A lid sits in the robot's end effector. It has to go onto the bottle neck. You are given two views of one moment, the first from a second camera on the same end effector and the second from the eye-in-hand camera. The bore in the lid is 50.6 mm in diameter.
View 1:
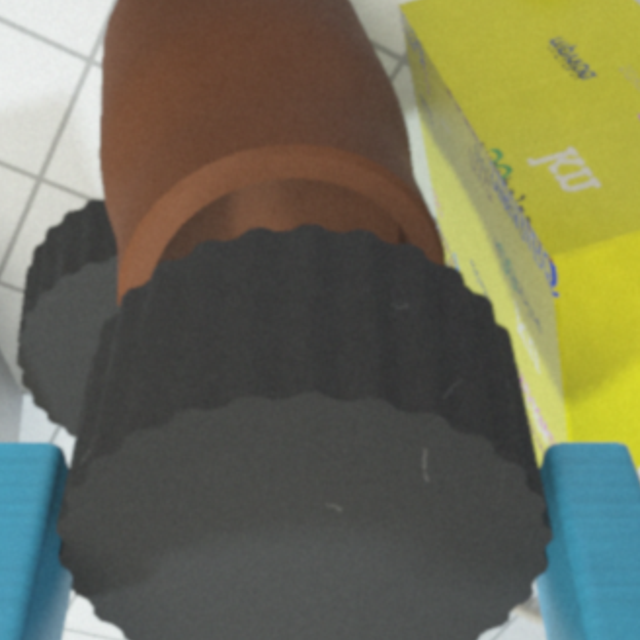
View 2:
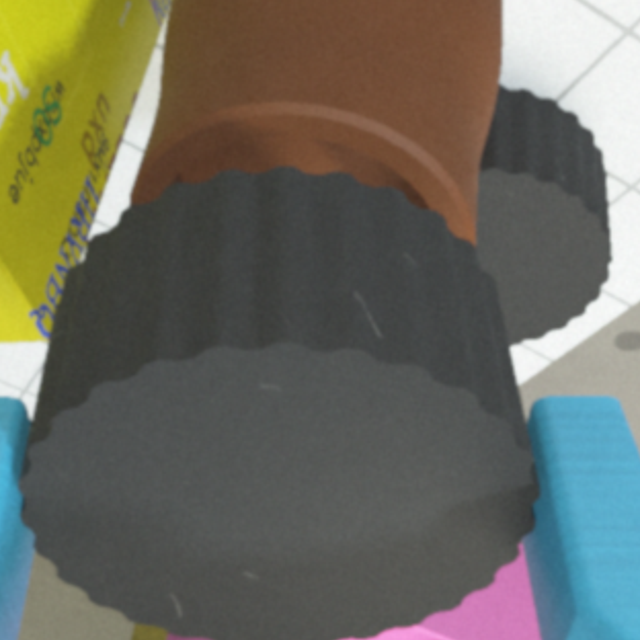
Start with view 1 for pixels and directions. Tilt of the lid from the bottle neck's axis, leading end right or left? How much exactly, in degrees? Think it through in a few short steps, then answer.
Leading end at (304, 397)
20 mm back along its center line: (304, 517)
If it were straight, that would be at (327, 505)
The difference has a component of 25.6 px left
At about 8.38 px/mm, that's 25.6 / 8.38 = 3.1 mm
Its tail end leans asin(3.1 / 20) = 9° that way, so its leading end points right
Answer: Right, 9 degrees
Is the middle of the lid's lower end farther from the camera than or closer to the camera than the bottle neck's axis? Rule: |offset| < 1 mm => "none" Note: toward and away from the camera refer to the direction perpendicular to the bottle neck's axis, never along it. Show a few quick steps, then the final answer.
View 1: leading end at (304, 397), bottle neck at (286, 301)
View 2: leading end at (278, 348), bottle neck at (297, 248)
Let g be the gap along the axis, d the offset away from view 1's camera, and s the offset to the right in view 1
s ≈ -0.4 mm
In view 1 it looks 12.9 mm out along the axis: 0.58 g + 0.81 d = 12.9
In view 2 it looks 12.9 mm out along the axis: 0.72 g - 0.66 d + 0.19 s = 12.9
Solving: g = 19.7 mm, d = 1.8 mm
Answer: Farther
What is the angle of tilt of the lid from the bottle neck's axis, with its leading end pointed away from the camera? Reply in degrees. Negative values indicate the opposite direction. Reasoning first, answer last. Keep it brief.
Leading end at (304, 397)
20 mm back along its center line: (304, 517)
If it were straight, that would be at (327, 505)
The difference has a component of 8.4 px farther from the camera
At about 5.71 px/mm, that's 8.4 / 5.71 = 1.5 mm
Its tail end leans asin(1.5 / 20) = 4° that way, so its leading end points closer to the camera
Answer: -4
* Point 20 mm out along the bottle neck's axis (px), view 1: (305, 388)
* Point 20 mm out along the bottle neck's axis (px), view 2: (277, 359)
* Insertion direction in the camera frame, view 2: [0.14, -0.78, 0.61]
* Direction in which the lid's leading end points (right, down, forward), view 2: [0.00, -0.73, 0.69]
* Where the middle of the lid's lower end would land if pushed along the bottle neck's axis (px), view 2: (298, 238)
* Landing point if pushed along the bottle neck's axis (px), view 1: (285, 312)
